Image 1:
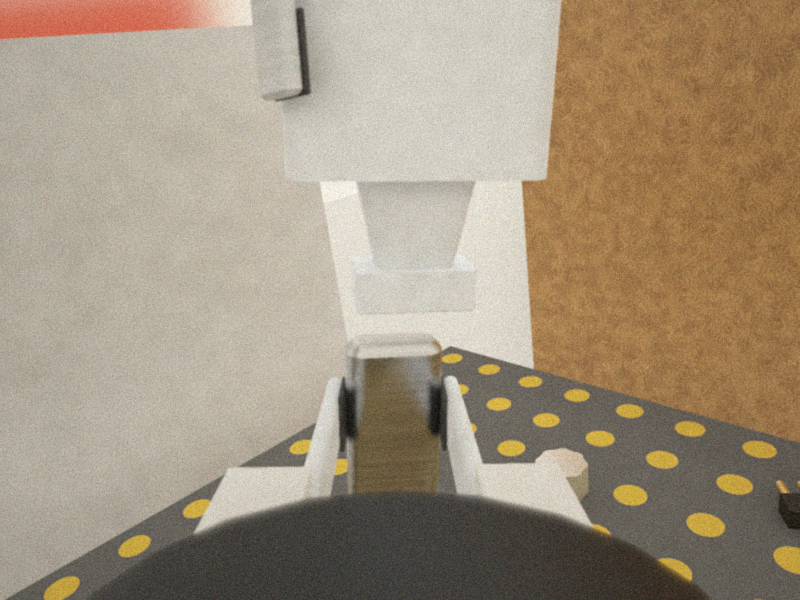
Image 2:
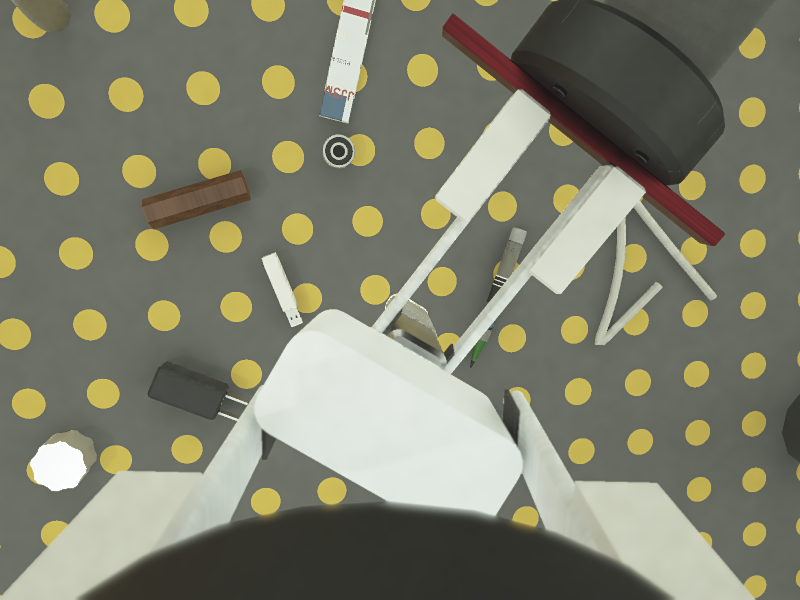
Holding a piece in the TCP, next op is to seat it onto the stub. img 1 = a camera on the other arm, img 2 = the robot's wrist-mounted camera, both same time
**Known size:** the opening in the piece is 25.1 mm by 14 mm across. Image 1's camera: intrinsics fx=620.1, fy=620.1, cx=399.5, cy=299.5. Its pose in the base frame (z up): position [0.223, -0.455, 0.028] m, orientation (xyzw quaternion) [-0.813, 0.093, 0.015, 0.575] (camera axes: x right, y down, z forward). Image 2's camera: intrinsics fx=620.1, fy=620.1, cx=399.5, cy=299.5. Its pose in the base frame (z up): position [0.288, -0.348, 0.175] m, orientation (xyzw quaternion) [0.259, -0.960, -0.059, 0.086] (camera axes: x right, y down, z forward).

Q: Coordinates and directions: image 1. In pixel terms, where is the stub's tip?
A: (393, 339)
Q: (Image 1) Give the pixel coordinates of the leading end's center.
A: (411, 301)
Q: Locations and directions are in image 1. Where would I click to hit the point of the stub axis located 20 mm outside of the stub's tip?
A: (393, 258)
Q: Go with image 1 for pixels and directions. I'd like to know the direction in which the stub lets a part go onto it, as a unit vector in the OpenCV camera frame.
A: [-0.01, 0.95, 0.31]
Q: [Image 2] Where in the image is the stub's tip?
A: (414, 357)
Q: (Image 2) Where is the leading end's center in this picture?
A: (392, 368)
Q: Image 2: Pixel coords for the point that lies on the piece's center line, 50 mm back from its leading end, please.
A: (390, 408)
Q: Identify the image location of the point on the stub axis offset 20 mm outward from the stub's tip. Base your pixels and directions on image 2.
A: (416, 369)
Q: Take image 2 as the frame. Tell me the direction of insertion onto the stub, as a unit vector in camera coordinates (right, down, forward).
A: [-0.01, -0.10, 1.00]
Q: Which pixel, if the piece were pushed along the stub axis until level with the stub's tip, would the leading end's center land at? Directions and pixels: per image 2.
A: (392, 363)
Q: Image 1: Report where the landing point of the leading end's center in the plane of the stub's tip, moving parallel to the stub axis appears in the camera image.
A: (411, 329)
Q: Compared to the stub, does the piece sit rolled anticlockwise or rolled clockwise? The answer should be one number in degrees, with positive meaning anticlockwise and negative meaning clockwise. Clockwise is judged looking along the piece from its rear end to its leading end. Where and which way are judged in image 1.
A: 0
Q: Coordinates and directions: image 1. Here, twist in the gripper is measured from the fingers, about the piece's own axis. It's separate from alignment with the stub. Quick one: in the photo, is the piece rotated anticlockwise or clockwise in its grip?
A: It's rotated clockwise in its grip.
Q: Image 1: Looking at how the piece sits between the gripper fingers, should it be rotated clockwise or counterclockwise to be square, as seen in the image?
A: Counterclockwise
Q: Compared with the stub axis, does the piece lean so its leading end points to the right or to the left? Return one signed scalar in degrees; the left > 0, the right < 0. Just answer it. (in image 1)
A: 0
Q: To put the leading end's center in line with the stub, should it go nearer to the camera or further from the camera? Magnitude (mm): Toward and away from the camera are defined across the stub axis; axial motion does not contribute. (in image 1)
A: Nearer, 6.6 mm
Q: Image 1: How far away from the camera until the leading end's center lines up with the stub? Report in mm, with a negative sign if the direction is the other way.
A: -6.6
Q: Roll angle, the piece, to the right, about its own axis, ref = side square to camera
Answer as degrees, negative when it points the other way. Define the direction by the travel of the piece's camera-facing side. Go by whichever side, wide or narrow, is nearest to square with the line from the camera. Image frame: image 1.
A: +9
